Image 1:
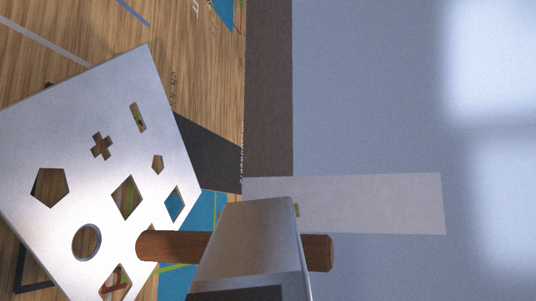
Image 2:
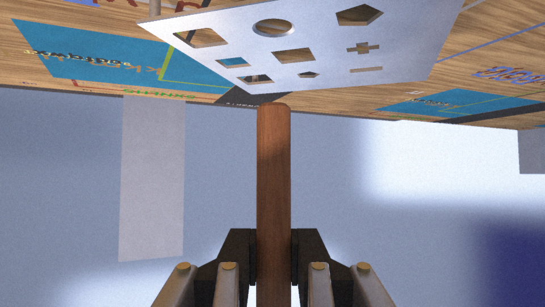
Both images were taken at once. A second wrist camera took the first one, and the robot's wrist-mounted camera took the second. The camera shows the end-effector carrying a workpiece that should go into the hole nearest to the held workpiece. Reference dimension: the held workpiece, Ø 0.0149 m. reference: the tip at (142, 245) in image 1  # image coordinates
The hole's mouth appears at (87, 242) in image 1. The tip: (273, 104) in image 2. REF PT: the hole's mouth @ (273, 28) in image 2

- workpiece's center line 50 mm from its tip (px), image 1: (236, 249)
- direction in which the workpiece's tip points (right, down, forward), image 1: [-0.96, 0.05, 0.29]
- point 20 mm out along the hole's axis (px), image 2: (273, 72)
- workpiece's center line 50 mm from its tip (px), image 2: (273, 219)
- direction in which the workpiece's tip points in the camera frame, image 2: [0.00, -1.00, 0.07]
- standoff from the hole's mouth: 34.8 mm
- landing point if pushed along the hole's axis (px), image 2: (273, 28)
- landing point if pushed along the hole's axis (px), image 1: (86, 242)
